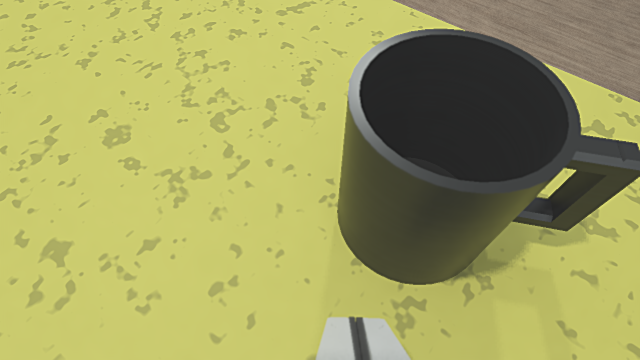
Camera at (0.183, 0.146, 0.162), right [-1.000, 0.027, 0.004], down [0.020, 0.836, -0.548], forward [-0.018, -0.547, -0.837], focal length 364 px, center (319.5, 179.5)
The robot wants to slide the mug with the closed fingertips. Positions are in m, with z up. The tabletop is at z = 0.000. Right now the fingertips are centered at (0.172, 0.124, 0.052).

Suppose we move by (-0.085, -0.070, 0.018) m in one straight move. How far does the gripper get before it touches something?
About 0.040 m

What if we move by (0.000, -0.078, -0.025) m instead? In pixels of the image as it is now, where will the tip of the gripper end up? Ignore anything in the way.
(337, 158)

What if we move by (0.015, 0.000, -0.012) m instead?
(303, 335)

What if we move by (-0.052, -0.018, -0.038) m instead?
(472, 294)

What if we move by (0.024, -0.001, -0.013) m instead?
(276, 334)
